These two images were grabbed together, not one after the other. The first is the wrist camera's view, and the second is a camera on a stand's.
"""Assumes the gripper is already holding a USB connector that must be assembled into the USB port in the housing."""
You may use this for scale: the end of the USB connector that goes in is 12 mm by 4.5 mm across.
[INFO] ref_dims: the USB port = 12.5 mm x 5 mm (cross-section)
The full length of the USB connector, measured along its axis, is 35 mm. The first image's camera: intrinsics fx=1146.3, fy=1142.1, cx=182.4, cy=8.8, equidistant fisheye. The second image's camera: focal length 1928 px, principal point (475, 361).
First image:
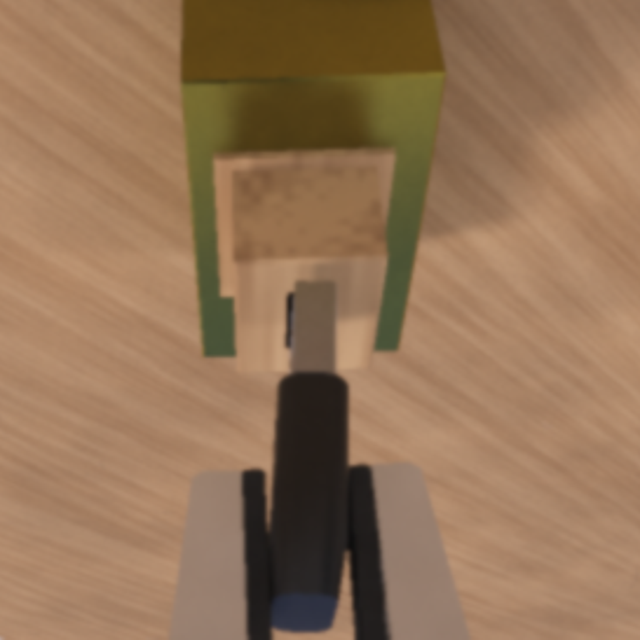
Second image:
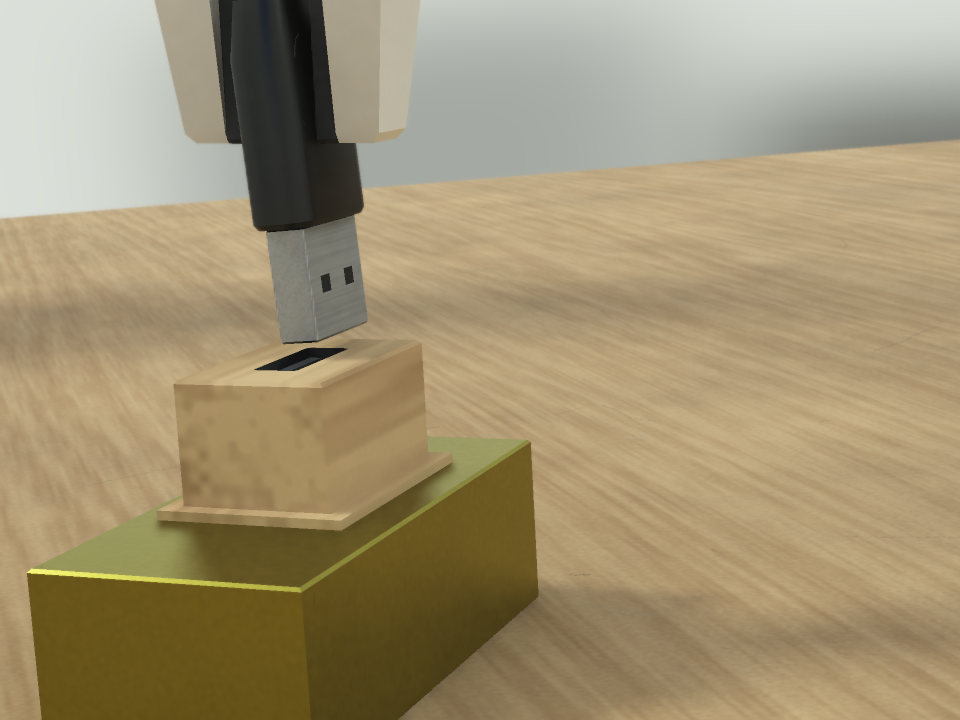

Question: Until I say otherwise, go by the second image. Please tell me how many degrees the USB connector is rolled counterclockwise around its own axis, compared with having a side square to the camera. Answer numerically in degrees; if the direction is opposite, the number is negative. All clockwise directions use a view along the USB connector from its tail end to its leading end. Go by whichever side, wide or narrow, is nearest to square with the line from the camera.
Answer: -29
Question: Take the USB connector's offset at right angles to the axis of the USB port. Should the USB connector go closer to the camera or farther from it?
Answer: Closer
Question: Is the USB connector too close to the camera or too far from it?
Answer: Too far
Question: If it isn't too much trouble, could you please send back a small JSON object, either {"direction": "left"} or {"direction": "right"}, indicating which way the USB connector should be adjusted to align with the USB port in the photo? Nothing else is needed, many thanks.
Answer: {"direction": "left"}
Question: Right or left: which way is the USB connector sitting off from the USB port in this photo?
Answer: right
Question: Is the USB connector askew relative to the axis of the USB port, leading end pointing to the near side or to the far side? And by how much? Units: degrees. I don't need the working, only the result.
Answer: near side, 2 deg
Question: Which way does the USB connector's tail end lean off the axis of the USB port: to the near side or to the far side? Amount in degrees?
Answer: far side, 2 deg
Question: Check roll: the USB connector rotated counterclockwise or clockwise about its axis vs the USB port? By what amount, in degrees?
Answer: clockwise, 1 deg
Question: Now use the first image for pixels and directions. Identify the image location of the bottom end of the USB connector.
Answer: (312, 309)
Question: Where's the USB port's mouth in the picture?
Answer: (307, 320)
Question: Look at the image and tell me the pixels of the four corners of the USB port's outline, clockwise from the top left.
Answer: (286, 291), (331, 290), (326, 347), (284, 349)
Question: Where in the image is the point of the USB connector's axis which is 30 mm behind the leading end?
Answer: (305, 563)
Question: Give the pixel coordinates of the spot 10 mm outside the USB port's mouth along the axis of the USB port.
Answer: (311, 396)
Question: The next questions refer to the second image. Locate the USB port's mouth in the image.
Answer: (302, 358)
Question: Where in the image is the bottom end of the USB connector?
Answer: (325, 333)
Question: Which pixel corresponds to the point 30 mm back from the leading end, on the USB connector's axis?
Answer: (287, 48)
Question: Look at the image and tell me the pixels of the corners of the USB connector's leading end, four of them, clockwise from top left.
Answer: (280, 344), (332, 324), (369, 322), (318, 342)
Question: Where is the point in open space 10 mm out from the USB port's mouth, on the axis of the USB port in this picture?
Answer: (295, 263)
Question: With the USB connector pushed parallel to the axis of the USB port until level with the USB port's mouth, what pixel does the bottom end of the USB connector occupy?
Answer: (326, 349)
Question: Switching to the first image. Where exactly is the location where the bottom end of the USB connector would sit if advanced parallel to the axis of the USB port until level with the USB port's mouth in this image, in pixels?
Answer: (312, 296)
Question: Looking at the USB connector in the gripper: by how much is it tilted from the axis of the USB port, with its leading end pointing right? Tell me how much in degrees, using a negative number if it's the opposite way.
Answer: +4
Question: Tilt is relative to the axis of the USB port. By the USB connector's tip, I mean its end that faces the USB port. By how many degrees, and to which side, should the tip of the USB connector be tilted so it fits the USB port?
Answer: 4° to the left
